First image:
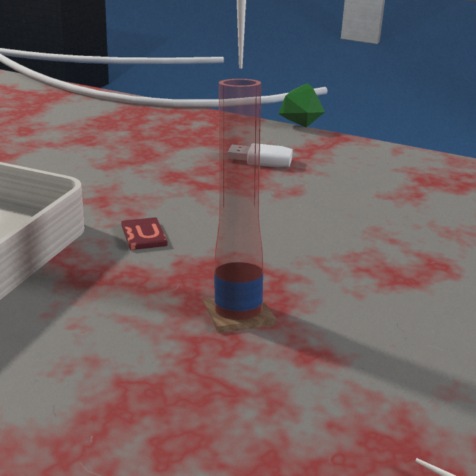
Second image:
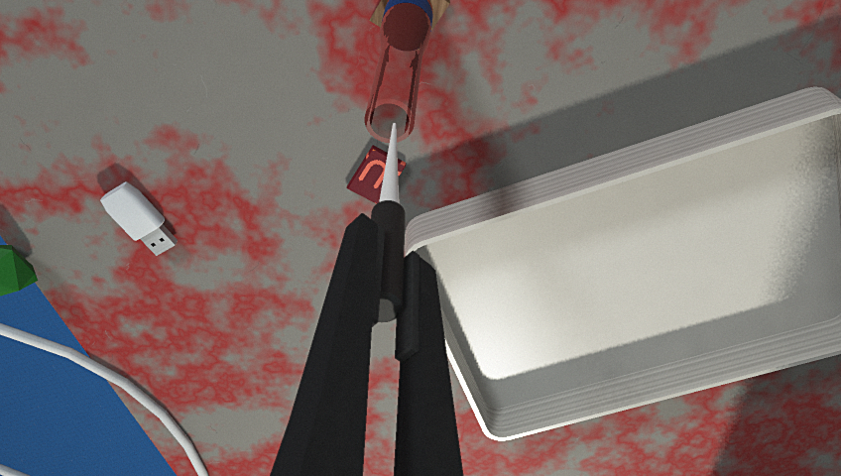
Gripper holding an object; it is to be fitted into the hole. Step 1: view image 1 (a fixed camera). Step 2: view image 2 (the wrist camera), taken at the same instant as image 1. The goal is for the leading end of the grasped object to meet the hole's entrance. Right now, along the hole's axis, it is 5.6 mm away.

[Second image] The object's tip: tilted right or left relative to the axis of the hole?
Left
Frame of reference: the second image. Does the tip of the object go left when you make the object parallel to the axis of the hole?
No
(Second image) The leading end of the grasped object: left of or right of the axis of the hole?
Right
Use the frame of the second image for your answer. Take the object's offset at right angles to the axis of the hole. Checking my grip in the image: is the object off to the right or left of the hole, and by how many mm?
Right, 1.6 mm
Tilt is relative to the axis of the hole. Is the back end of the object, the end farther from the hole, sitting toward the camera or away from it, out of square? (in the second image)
Toward the camera
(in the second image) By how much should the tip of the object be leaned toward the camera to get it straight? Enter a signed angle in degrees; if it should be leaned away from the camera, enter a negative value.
3°
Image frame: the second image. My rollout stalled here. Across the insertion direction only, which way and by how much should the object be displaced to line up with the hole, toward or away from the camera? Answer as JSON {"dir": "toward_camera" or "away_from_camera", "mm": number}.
{"dir": "away_from_camera", "mm": 2.4}
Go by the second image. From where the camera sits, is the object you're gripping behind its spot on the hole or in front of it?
In front
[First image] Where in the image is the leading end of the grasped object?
(240, 68)
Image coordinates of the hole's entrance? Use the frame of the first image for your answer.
(239, 82)
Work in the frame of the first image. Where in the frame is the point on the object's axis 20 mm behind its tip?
(241, 8)
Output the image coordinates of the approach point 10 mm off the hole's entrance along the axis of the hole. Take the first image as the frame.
(240, 53)
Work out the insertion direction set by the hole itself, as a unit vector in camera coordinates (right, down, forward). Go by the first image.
[-0.01, 0.93, 0.37]
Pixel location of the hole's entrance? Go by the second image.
(389, 121)
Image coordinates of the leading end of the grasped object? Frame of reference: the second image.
(394, 124)
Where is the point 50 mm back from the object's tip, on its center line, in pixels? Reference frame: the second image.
(387, 220)
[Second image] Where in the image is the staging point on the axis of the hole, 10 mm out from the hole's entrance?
(386, 138)
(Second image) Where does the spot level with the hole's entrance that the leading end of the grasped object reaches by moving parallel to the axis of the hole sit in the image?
(396, 115)
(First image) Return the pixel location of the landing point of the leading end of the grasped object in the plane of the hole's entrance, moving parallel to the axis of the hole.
(240, 84)
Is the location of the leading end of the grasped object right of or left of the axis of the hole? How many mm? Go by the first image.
Right, 0.3 mm
